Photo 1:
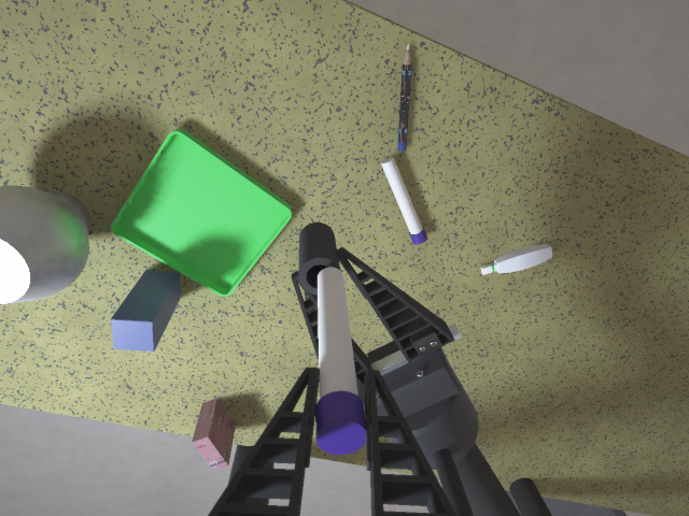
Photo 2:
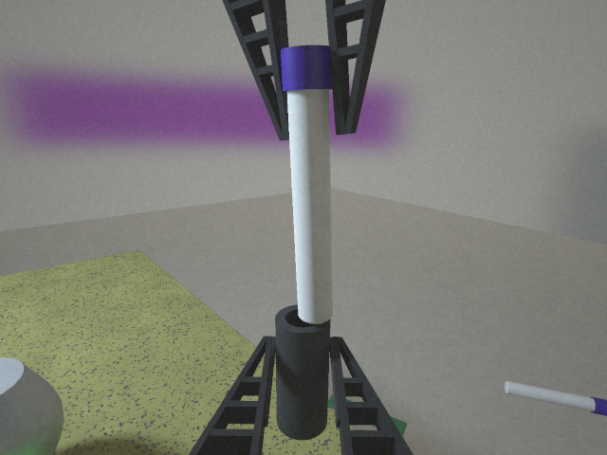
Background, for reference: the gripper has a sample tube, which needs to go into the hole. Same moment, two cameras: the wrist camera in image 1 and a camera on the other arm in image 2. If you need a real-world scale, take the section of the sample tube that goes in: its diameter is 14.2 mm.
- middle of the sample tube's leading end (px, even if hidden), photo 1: (330, 277)
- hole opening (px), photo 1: (319, 276)
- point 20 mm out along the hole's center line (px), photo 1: (321, 296)
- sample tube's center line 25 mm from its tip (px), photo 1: (332, 304)
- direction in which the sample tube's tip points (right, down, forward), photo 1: [-0.07, -0.49, 0.87]
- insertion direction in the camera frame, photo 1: [-0.09, -0.44, 0.89]
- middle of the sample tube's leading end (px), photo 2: (315, 315)
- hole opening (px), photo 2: (302, 317)
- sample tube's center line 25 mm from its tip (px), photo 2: (313, 259)
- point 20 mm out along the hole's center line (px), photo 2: (303, 273)
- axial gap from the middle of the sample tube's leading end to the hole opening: 2.3 mm
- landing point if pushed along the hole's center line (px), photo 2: (315, 320)
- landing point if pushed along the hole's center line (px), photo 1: (330, 275)
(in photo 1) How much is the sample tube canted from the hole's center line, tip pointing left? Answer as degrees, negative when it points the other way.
-2
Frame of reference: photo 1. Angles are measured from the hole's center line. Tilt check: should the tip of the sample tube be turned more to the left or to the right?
left
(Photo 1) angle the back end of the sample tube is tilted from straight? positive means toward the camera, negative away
-3°
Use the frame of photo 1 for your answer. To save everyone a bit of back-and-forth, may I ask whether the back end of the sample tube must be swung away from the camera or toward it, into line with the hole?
Toward
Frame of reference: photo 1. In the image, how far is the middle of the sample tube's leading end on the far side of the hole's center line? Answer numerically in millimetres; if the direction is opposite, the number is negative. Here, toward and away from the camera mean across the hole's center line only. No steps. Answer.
-0.2
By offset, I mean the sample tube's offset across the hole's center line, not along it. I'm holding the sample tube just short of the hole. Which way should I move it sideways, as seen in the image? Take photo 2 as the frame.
Left.
